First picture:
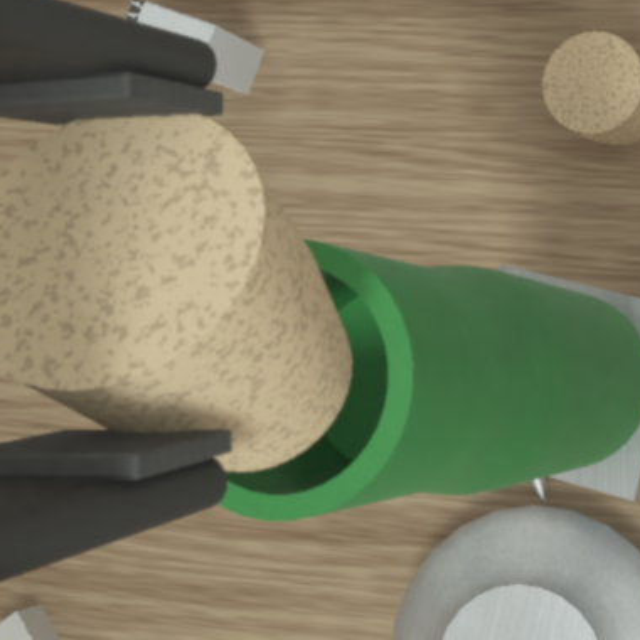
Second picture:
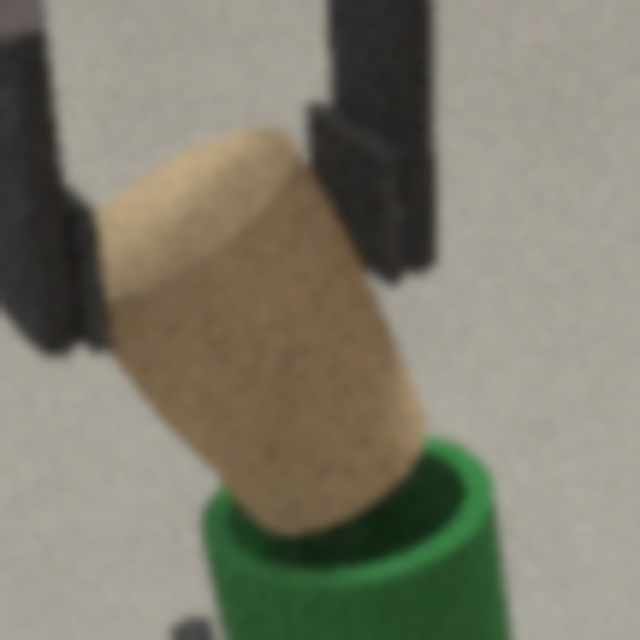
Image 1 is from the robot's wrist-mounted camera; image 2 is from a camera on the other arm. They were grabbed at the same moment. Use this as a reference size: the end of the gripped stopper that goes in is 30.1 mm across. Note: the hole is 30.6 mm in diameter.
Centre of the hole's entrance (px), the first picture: (280, 377)
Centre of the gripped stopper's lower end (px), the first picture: (257, 377)
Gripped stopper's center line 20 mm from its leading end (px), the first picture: (191, 315)
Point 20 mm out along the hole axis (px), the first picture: (197, 377)
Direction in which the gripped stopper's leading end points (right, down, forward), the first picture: [0.11, 0.45, 0.89]
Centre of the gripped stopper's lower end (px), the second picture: (339, 462)
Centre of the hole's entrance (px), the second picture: (346, 503)
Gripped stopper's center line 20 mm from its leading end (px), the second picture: (258, 340)
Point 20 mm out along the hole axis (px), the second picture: (323, 362)
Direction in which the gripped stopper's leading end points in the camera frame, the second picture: [0.47, 0.74, 0.49]
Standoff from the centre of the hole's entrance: 6 mm
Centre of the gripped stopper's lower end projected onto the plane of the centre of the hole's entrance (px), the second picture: (346, 503)
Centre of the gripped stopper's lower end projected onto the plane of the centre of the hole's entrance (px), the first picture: (280, 377)
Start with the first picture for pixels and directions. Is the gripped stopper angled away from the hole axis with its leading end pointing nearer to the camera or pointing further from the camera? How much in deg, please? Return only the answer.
5° further
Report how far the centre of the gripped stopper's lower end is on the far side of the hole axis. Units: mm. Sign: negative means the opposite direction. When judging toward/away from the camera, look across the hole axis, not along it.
0
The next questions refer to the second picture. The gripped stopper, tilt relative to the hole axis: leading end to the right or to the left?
Right
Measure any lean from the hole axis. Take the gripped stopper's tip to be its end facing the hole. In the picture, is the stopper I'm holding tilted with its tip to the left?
No
